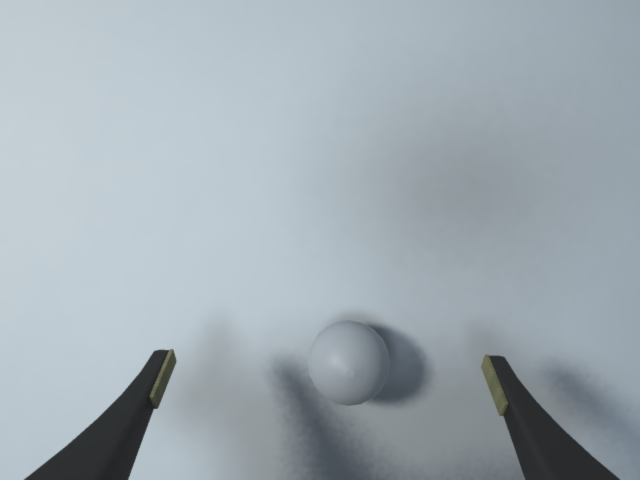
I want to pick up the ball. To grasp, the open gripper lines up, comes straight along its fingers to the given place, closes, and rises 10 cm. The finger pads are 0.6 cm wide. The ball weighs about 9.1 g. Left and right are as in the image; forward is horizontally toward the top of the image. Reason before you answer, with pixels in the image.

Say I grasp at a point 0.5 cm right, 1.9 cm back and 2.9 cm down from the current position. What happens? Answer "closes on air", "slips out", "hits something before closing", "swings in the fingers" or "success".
Open fingertips: (215, 386) and (469, 391)
Their height above the table: 1.4 cm
Way in: clear.
The fingers overlap it by 0.9 cm from their tips.
They meet a corner or a slope.
That's too steep for friction to hold.
Answer: slips out
